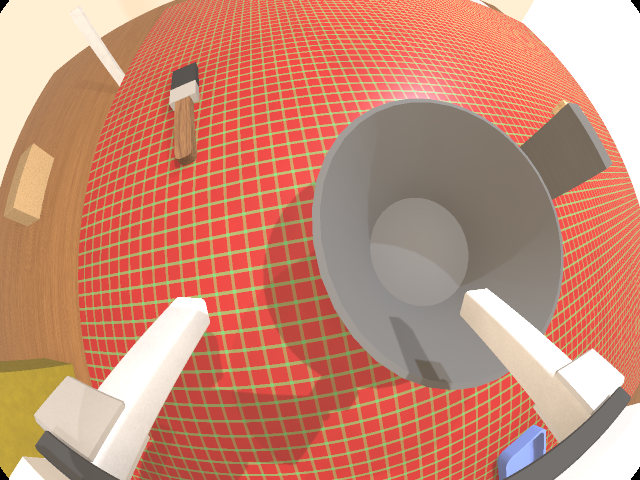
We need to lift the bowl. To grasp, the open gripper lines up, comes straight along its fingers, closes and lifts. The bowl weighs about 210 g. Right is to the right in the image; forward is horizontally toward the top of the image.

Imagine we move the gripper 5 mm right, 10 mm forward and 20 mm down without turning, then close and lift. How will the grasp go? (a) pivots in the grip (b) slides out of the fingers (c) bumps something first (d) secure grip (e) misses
a

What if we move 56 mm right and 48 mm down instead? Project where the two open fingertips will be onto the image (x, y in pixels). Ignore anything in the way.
(337, 310) and (487, 296)

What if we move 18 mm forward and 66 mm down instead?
(250, 281) and (406, 277)

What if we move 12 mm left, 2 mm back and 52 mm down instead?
(226, 310) and (398, 308)
